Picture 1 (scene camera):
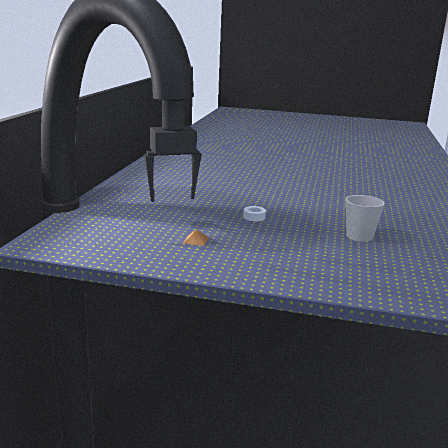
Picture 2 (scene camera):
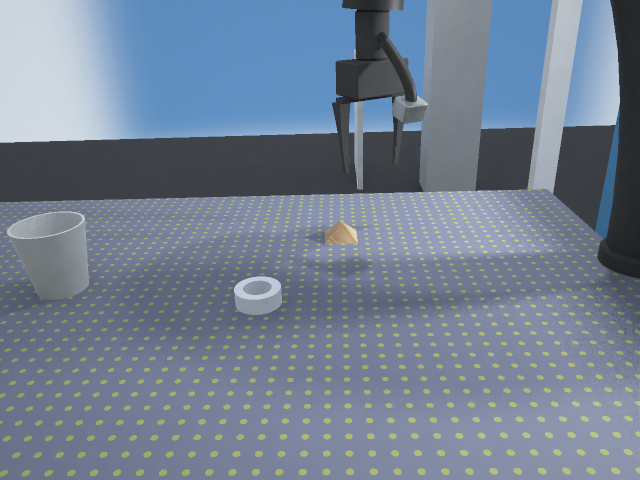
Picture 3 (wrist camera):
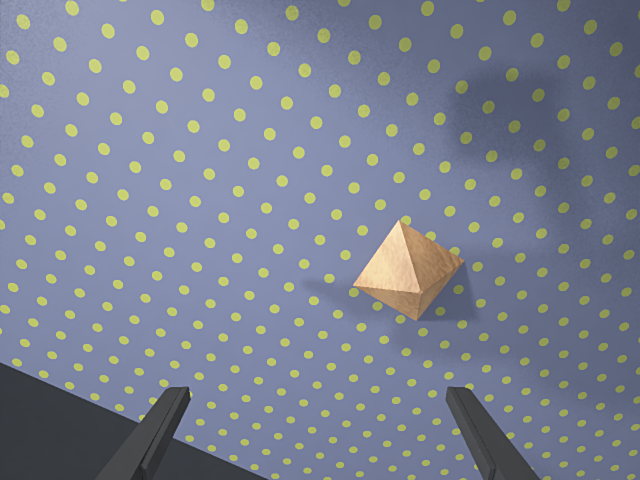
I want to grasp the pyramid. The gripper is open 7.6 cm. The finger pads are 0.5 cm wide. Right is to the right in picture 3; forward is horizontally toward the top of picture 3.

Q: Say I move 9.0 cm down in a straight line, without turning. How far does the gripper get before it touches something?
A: About 7.5 cm
